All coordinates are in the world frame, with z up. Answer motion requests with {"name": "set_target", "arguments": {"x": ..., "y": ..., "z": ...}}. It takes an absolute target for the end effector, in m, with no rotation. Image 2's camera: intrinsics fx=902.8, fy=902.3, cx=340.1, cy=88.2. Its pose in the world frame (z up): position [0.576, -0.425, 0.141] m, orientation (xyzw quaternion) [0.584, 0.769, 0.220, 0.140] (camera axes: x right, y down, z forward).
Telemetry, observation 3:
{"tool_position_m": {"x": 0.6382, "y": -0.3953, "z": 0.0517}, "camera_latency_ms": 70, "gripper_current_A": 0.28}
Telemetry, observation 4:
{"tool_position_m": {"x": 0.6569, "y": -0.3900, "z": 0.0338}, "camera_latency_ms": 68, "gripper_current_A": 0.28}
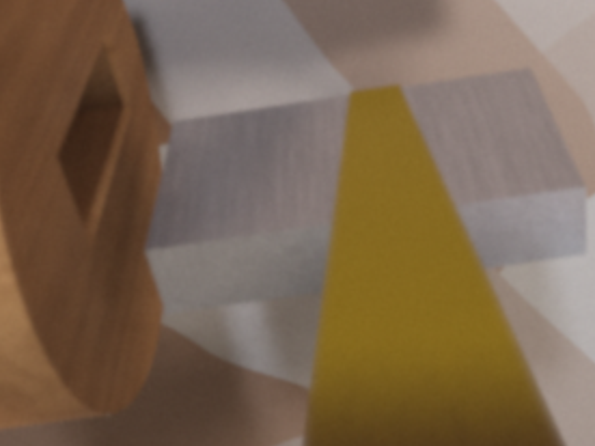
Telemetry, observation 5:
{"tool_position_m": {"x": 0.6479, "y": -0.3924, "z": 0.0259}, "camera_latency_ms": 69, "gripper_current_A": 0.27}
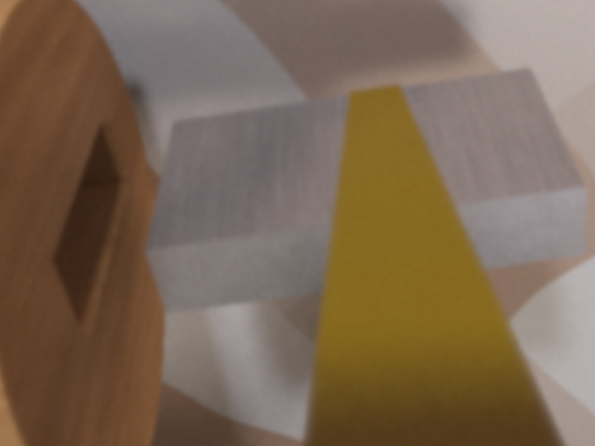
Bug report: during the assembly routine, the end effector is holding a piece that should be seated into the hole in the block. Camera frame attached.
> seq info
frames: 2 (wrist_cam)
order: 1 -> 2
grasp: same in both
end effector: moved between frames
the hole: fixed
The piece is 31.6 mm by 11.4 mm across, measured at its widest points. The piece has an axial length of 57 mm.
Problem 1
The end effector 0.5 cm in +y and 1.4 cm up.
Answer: {"name": "set_target", "arguments": {"x": 0.6479, "y": -0.3874, "z": 0.0399}}

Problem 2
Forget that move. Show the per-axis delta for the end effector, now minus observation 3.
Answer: {"x": 0.0097, "y": 0.0029, "z": -0.0258}

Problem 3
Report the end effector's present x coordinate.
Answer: 0.6479
